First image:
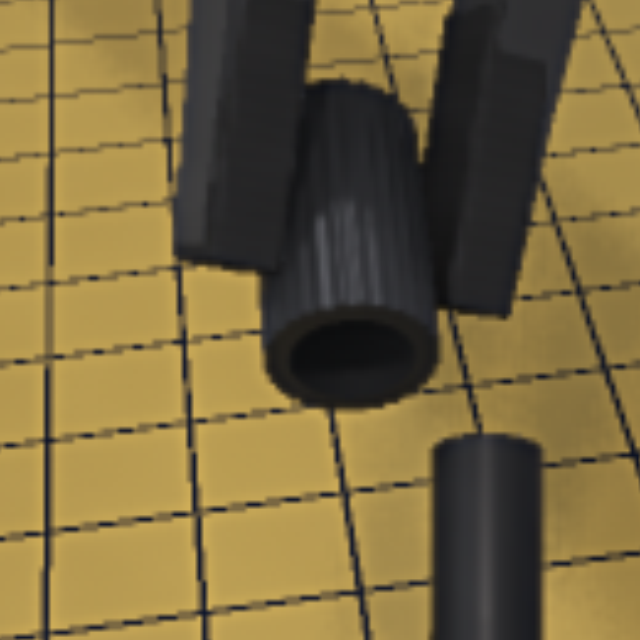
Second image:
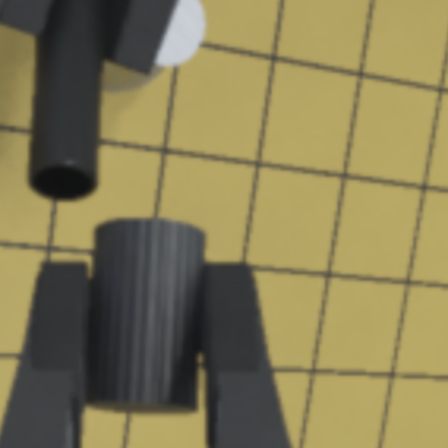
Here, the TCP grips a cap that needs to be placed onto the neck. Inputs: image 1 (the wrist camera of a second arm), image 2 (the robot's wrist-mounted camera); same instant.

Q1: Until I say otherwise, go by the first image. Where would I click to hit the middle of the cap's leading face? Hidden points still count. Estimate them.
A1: [352, 360]
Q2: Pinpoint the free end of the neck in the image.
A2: [486, 449]
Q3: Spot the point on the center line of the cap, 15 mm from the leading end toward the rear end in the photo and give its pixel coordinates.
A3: [341, 234]
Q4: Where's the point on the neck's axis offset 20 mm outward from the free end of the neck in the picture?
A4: [486, 252]
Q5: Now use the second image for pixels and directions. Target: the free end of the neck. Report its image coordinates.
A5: [62, 183]
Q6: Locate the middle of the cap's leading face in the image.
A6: [150, 232]
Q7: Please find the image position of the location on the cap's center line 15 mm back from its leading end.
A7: [144, 329]
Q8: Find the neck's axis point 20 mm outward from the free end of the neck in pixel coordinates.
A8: [56, 298]
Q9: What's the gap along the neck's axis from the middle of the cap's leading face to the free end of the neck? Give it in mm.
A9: 7 mm
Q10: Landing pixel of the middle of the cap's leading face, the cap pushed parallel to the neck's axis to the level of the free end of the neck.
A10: [150, 191]
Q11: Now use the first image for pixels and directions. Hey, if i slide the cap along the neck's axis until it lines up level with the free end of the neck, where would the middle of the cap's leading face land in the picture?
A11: [351, 435]
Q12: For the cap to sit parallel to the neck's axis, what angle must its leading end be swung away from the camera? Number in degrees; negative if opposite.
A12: 16.7
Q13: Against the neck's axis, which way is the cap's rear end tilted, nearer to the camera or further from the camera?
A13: further
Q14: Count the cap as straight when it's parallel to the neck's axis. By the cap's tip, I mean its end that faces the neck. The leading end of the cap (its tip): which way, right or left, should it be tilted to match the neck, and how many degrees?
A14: Left, 5.0°
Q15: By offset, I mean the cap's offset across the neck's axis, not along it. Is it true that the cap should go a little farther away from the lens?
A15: Yes
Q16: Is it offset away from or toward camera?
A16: Toward
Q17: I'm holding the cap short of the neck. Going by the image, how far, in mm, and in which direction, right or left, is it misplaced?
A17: 13 mm, left
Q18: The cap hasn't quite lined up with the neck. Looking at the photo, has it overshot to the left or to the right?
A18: It has overshot to the left.
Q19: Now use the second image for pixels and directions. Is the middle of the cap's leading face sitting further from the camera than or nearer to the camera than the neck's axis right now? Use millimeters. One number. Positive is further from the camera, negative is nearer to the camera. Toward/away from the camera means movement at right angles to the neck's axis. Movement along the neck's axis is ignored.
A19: 1
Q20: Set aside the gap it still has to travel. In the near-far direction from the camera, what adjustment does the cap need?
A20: Move it nearer the camera.
